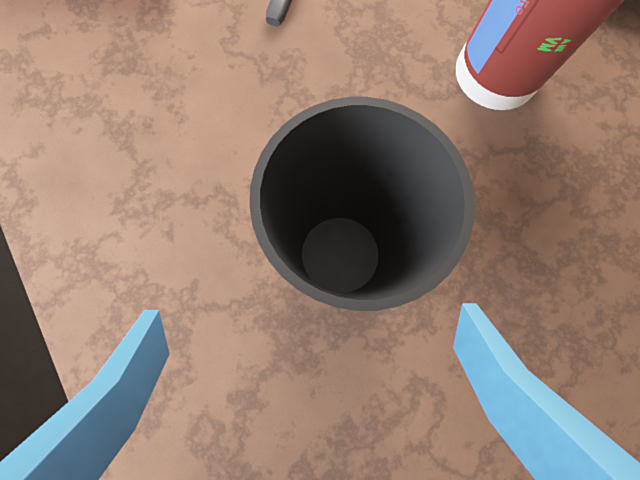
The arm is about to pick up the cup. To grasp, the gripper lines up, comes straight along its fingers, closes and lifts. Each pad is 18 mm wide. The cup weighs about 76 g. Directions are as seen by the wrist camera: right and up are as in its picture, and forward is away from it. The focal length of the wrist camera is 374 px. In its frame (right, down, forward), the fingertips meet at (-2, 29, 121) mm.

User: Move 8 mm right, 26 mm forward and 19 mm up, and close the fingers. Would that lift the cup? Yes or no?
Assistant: Yes

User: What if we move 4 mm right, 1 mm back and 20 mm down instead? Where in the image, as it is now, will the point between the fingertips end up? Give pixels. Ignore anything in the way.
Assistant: (326, 393)

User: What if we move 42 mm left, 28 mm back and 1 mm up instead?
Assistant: (140, 352)

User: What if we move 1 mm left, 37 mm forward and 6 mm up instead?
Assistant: (312, 294)

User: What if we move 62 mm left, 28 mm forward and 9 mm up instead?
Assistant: (159, 288)
